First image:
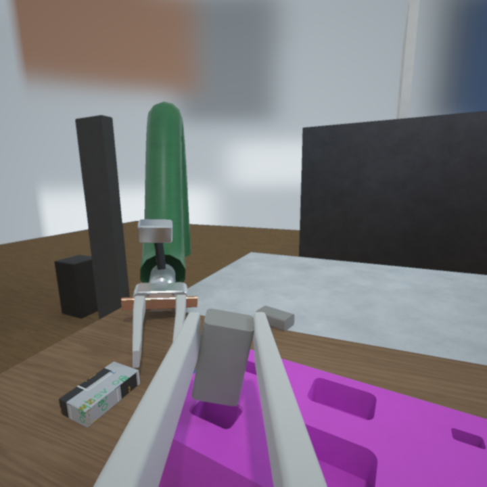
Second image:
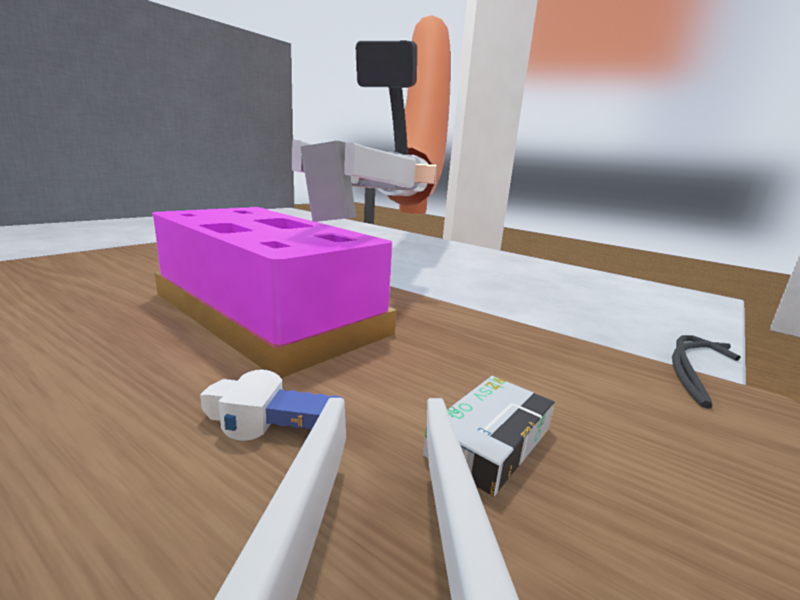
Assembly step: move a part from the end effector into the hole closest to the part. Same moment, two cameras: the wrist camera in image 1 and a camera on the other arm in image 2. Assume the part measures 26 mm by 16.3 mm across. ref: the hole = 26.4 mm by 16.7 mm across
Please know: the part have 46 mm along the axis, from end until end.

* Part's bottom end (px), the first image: [215, 391]
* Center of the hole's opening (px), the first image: [216, 409]
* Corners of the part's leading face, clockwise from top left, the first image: [195, 377], [238, 385], [238, 407], [190, 399]
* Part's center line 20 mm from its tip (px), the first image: [221, 361]
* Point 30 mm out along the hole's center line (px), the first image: [214, 362]
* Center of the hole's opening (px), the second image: [334, 237]
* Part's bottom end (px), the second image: [334, 219]
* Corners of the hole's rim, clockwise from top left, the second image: [311, 235], [331, 232], [357, 239], [337, 242]
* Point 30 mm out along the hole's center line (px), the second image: [335, 190]
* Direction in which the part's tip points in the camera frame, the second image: [0.11, 0.97, 0.24]
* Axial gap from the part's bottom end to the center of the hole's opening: 11.6 mm
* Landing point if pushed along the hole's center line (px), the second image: [334, 237]
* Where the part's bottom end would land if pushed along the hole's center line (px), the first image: [216, 409]

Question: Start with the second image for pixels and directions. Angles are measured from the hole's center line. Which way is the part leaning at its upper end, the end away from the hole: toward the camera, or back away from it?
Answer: Back away from it

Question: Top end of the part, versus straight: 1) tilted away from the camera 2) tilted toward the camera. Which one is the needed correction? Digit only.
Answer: 2

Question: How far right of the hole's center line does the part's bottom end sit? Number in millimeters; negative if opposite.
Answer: -0.2

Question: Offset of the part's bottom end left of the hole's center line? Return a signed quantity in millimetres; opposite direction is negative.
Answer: 0.2

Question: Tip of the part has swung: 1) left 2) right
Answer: 2

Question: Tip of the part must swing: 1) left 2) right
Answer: 1

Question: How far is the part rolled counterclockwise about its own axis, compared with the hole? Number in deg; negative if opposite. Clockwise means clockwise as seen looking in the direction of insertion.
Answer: 28

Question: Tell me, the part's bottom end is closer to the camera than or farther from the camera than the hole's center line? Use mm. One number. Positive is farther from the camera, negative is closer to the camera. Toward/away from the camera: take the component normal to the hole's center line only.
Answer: 0.0

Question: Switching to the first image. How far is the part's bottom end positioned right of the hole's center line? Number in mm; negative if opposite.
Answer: 0.2
